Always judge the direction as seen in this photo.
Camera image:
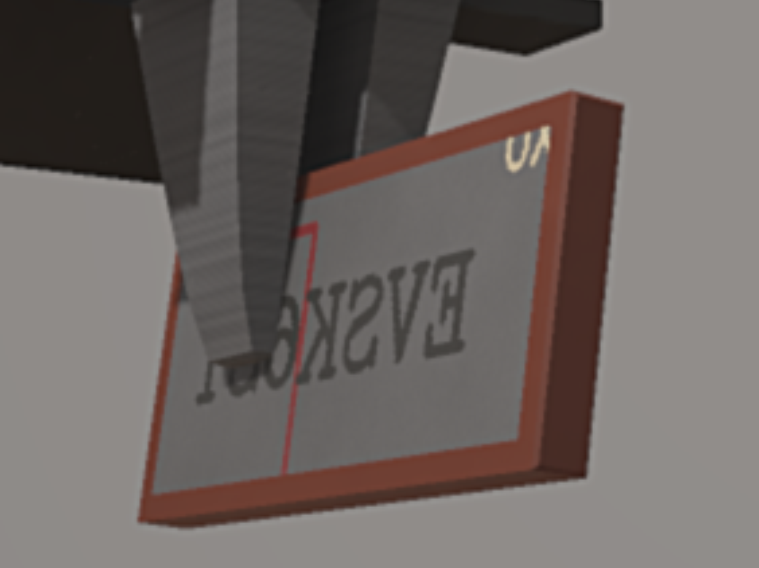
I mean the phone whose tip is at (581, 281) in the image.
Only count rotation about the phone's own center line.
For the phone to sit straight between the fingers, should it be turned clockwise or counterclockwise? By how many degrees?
counterclockwise, 5°
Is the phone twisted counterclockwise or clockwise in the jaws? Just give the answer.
clockwise
